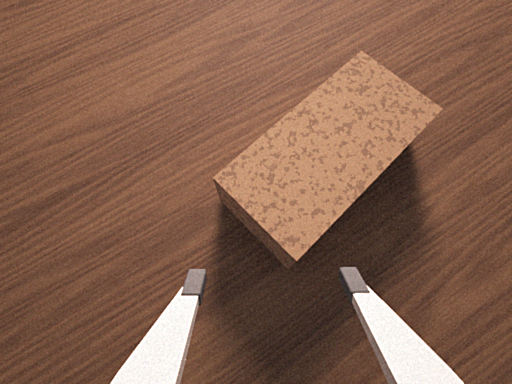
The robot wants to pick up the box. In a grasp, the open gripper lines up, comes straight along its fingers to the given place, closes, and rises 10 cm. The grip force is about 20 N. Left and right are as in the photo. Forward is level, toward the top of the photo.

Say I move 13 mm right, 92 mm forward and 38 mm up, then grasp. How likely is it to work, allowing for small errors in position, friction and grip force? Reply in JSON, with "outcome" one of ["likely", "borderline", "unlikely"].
{"outcome": "unlikely"}

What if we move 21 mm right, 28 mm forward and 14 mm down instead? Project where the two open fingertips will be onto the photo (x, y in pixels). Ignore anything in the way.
(247, 227) and (362, 226)

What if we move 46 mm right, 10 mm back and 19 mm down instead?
(292, 295) and (412, 293)

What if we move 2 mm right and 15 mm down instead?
(213, 276) and (334, 275)

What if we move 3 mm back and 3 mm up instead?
(204, 279) and (339, 277)
